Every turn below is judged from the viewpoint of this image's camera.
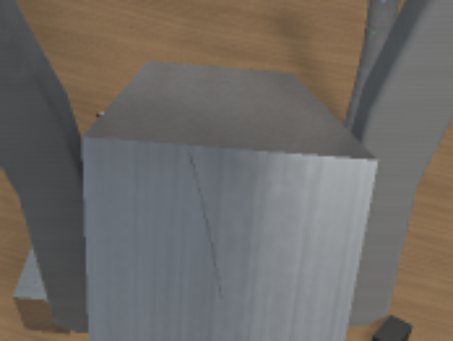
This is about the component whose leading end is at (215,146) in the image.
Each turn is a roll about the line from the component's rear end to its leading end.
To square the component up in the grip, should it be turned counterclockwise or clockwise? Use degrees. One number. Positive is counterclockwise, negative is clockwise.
6
